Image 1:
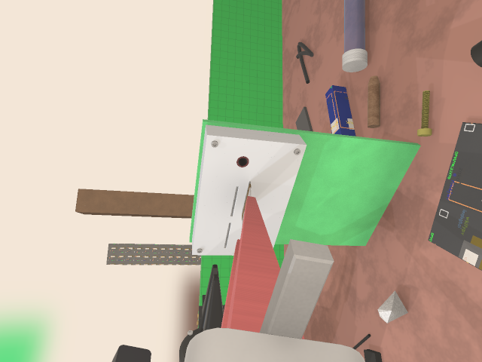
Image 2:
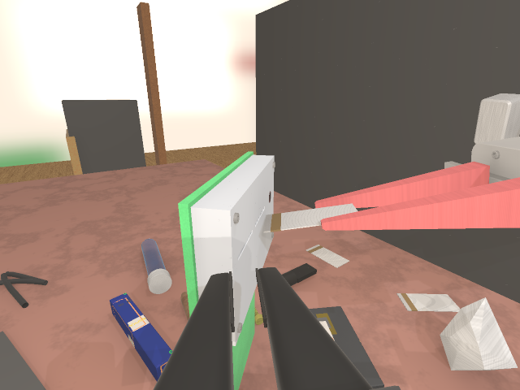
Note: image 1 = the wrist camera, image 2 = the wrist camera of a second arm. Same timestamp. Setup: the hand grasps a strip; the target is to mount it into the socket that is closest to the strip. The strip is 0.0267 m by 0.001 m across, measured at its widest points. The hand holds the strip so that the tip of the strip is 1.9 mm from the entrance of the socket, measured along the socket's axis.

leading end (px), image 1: [246, 197]
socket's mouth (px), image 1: [234, 202]
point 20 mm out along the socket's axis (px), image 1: [238, 220]
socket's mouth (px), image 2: [260, 215]
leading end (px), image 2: [265, 223]
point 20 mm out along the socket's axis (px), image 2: [293, 218]
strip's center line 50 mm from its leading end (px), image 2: [347, 212]
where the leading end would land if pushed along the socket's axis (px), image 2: [262, 223]
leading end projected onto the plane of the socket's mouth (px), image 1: [245, 196]

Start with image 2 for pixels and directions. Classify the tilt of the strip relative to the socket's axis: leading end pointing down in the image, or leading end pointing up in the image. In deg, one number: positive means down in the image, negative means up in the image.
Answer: +12.4

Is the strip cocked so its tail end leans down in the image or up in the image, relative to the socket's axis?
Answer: up

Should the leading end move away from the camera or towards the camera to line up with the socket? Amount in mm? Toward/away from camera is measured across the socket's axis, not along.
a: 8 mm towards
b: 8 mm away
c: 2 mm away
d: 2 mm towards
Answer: a

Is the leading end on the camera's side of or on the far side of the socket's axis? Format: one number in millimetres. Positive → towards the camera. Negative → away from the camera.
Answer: -8

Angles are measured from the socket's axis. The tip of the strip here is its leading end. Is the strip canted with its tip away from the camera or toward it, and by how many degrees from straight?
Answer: Tip toward the camera, 2.7°

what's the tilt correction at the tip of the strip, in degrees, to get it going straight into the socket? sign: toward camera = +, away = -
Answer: -2.7°

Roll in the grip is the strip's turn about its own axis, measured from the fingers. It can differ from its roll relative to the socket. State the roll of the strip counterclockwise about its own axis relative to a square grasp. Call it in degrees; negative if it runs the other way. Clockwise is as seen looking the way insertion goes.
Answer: 0.0

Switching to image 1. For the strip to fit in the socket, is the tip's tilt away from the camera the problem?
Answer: Yes
